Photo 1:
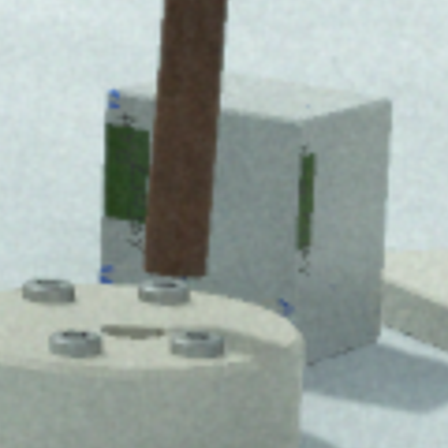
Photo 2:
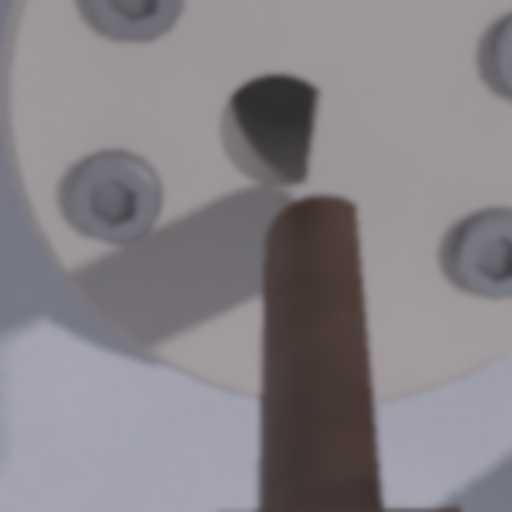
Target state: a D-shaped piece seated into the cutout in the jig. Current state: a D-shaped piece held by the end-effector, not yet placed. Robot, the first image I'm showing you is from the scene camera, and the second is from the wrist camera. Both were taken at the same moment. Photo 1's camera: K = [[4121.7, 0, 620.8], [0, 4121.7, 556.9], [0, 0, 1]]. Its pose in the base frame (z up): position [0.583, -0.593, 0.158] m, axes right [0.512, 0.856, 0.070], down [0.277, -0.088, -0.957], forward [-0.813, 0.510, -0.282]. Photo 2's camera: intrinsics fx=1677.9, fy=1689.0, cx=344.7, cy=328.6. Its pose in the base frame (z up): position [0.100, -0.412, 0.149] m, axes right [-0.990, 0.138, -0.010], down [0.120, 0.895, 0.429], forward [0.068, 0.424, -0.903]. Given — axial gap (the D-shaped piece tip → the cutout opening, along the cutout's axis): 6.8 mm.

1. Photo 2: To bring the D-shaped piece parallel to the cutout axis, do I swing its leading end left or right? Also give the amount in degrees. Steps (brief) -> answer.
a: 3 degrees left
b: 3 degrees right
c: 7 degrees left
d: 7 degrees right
Leading end at (322, 248)
30 mm back along its center line: (333, 486)
If it were straight, that would be at (310, 462)
The difference has a component of 25.5 px right
At about 18.27 px/mm, that's 25.5 / 18.27 = 1.4 mm
Its tail end leans asin(1.4 / 30) = 3° that way, so its leading end points left
Answer: b
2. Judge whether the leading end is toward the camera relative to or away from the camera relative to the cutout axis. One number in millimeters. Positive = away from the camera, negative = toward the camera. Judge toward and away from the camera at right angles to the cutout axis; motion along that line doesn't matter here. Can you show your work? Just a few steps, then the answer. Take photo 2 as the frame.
Photo 2: leading end at (322, 248), cutout at (277, 132)
Photo 1: leading end at (174, 272), cutout at (133, 330)
Let g be the gap along the axis, d the offset away from photo 2's camera, and s the offset to the right in photo 2
s ≈ 4.0 mm
In photo 2 it looks 7.5 mm out along the axis: 0.33 g + 0.94 d - 0.05 s = 7.5
In photo 1 it looks 7.8 mm out along the axis: 0.97 g + 0.05 d + 0.23 s = 7.8
Solving: g = 6.8 mm, d = 5.8 mm
Answer: 5.8
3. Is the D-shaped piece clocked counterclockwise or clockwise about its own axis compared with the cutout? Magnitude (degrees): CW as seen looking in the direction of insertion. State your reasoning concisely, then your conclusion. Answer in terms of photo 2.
Across its leading end, its midline runs from (276, 249) to (368, 248)
Matched to the cutout, that would run from (277, 243) to (368, 254)
So it's rolled about 9° counterclockwise
Answer: counterclockwise, 9 degrees
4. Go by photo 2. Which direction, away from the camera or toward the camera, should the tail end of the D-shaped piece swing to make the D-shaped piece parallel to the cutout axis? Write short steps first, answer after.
If it were straight, the D-shaped piece would be seen about 23° from end-on
It's seen about 26° from end-on
Its tail end leans 26 - 23 = 3° away from the camera, so its leading end points toward the camera
Answer: toward
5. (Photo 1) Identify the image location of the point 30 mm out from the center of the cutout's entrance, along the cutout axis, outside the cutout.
(142, 100)
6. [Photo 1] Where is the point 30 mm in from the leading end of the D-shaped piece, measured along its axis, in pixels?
(192, 41)
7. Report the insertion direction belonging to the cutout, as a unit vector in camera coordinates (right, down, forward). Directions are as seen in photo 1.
[-0.07, 0.96, 0.28]
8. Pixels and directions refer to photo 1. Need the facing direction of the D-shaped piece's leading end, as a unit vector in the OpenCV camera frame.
[-0.10, 0.97, 0.22]
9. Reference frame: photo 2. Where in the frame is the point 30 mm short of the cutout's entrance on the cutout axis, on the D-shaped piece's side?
(253, 305)
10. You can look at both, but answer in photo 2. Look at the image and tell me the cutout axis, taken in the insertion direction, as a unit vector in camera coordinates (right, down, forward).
[0.01, -0.43, 0.90]
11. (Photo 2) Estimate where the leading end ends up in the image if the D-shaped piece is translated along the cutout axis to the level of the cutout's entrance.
(324, 213)
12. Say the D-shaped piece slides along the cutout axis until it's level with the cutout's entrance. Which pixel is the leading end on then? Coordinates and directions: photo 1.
(172, 323)
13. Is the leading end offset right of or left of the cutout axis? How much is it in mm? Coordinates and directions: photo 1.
right, 4.9 mm
